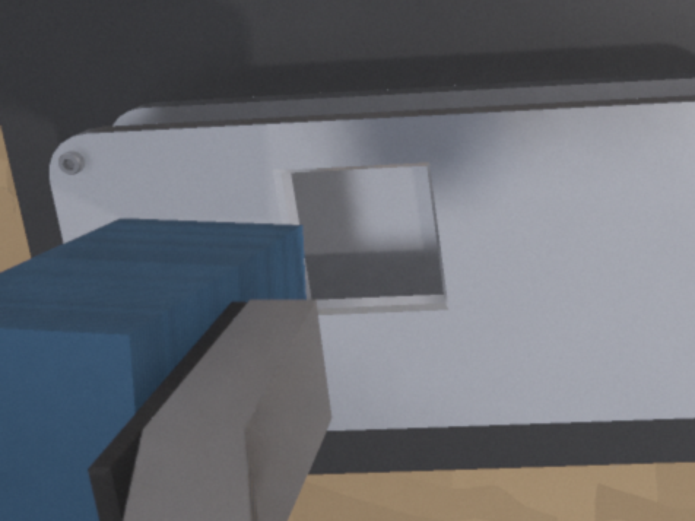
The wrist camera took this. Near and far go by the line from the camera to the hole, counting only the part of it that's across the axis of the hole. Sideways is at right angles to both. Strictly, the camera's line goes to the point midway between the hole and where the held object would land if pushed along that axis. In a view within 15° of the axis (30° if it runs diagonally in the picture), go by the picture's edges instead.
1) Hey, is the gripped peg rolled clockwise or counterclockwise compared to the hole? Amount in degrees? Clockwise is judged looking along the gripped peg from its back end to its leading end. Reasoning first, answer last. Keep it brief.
Across its leading end, its midline runs from (210, 221) to (222, 401)
Matched to the hole, that would run from (204, 221) to (228, 402)
So it's rolled about 4° clockwise
Final answer: 4 degrees clockwise

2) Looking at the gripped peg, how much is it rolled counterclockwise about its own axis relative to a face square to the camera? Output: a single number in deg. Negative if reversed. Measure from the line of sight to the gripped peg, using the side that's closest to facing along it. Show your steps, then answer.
Across its leading end, its midline runs from (210, 221) to (222, 401)
Square to the camera, that would run from (159, 236) to (272, 388)
So it's rolled about 35° clockwise
Final answer: -35

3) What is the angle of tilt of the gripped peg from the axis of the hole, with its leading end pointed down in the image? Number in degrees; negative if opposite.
6

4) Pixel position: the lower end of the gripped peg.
(216, 312)

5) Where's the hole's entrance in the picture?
(361, 241)

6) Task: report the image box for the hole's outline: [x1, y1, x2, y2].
[278, 167, 443, 311]

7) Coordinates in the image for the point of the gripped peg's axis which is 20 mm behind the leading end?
(123, 377)

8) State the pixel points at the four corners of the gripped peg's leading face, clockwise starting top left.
(120, 217), (302, 224), (311, 406), (134, 396)

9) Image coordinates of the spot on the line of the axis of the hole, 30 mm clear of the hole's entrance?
(290, 318)

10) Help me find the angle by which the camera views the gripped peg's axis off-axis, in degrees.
39

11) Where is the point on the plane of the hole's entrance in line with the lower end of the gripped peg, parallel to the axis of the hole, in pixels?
(333, 205)

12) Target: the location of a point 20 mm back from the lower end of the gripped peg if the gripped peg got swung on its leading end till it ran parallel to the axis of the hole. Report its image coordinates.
(132, 389)

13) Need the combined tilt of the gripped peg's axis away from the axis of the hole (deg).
6

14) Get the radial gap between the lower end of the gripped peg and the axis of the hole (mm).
8.9
